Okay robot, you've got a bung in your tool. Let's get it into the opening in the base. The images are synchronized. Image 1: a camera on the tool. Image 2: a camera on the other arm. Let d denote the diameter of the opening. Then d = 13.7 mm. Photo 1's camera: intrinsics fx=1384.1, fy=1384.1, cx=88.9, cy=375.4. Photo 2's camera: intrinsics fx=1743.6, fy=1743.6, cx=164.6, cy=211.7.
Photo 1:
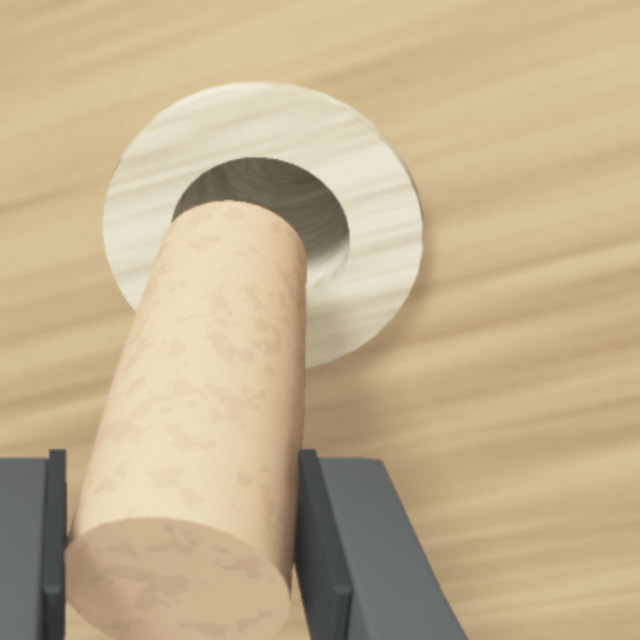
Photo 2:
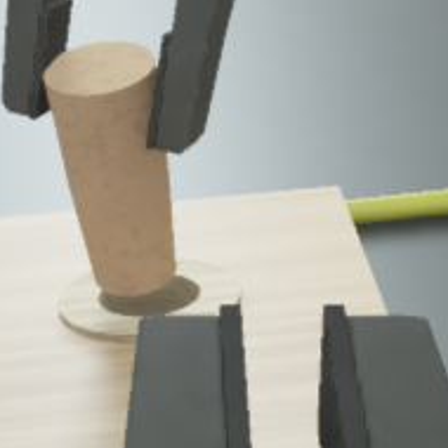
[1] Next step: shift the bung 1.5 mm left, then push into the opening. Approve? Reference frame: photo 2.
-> Not yet. That move goes the wrong way. Tilt the bung's back end 3.7° right and 10.4° away from the camera, pivoting on its tip. Shift the bung 1.5 mm right. Then push it straight in.
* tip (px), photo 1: (232,259)
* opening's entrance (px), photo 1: (259,239)
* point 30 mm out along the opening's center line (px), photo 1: (205,480)
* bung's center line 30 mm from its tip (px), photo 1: (174,582)
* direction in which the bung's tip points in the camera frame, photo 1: [0.19, -0.70, 0.69]
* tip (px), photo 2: (135,272)
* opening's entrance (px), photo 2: (149,294)
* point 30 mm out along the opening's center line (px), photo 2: (128,78)
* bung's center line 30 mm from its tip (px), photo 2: (100,72)
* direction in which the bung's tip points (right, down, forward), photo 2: [0.14, 0.84, 0.53]
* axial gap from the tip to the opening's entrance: 3.2 mm
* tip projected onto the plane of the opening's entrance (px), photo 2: (137,294)
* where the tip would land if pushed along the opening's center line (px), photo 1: (237,239)
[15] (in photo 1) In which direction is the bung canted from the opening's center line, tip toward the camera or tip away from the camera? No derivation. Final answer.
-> toward
